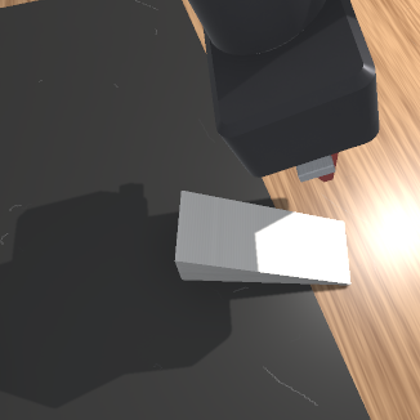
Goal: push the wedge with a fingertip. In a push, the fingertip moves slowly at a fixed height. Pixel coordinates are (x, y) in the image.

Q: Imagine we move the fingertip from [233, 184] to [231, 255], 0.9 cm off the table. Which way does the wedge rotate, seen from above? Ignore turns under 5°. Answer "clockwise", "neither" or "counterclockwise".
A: counterclockwise

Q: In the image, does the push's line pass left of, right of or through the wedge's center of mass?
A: Left of it

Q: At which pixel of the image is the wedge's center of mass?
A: [243, 242]
